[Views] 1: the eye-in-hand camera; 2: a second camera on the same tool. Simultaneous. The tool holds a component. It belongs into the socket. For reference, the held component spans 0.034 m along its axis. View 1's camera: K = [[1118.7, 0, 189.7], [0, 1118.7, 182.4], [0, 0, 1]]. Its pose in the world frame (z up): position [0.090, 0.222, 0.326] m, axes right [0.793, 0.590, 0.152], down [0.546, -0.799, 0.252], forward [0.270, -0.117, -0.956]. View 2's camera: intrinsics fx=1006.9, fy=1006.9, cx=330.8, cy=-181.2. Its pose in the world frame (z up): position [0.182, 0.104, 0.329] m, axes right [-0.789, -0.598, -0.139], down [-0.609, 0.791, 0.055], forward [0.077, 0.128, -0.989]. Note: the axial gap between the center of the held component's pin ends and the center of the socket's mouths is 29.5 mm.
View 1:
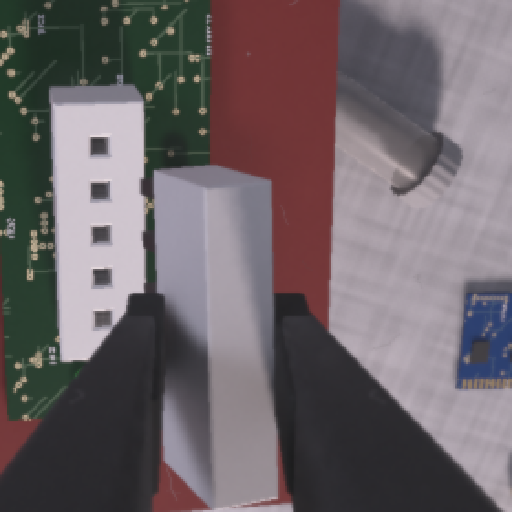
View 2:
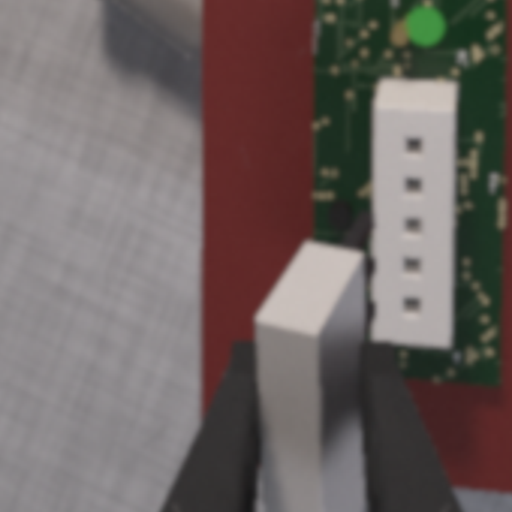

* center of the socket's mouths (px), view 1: [101, 234]
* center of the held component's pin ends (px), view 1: [151, 290]
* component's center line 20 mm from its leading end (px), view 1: [200, 320]
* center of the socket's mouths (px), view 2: [412, 227]
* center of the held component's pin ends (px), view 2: [370, 306]
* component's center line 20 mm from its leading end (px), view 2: [327, 389]
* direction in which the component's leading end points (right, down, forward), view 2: [0.35, -0.17, 0.92]
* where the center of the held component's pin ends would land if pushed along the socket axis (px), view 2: [385, 226]
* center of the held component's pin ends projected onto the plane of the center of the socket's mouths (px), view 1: [131, 232]
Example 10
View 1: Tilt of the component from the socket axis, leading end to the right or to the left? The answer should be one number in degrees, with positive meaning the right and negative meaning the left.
-14
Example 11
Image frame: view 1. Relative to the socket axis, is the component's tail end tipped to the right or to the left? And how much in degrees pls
14 deg right
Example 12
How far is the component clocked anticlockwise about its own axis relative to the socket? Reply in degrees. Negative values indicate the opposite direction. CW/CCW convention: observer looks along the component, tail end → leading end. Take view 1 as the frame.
0
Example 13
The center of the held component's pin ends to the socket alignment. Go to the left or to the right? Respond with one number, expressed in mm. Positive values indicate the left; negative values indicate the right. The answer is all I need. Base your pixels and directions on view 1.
5
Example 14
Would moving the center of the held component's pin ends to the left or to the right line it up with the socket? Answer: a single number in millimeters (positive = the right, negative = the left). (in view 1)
-5
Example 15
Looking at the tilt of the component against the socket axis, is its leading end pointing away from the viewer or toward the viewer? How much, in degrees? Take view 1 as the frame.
3 deg away
